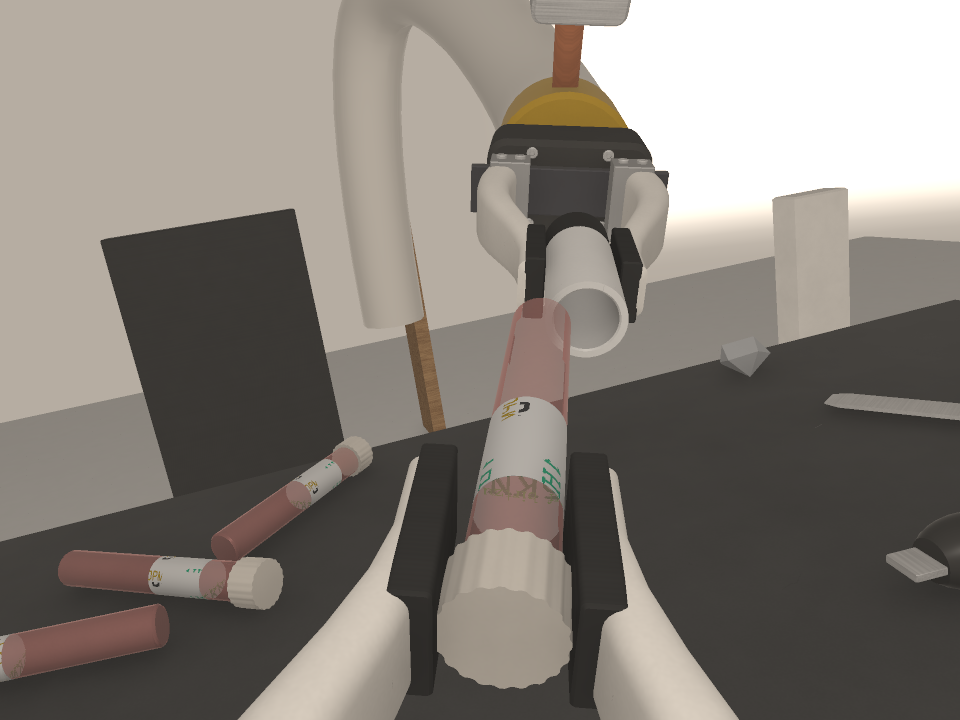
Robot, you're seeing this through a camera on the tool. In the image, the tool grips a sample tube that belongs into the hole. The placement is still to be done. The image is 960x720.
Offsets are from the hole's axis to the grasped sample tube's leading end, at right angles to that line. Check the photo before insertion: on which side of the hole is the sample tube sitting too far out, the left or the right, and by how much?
The left, 12.4 mm
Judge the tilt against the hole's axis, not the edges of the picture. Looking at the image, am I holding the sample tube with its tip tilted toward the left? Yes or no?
No
